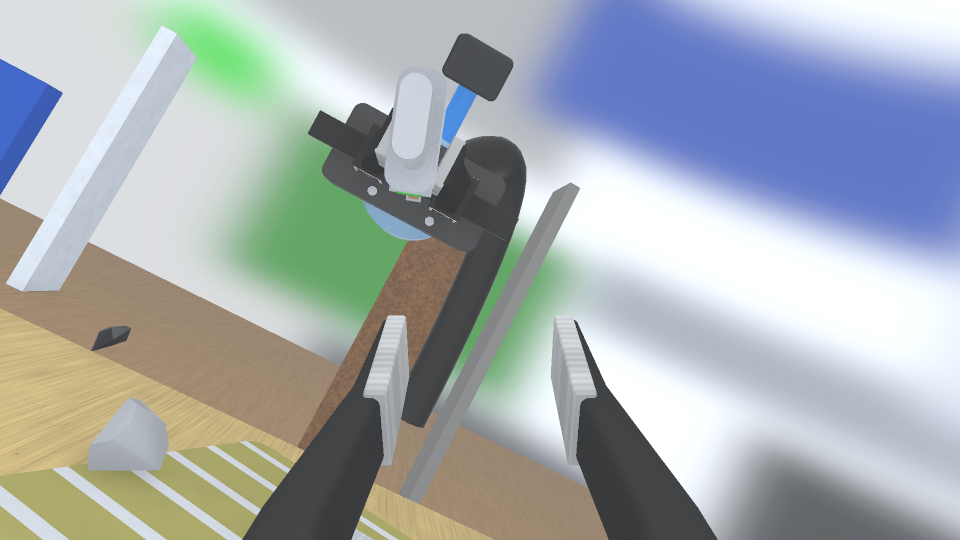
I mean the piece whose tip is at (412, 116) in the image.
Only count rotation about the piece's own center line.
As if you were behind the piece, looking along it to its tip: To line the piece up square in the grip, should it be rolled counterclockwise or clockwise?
Counterclockwise

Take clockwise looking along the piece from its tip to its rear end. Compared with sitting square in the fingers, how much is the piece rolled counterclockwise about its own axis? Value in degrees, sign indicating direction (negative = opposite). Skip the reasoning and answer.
19
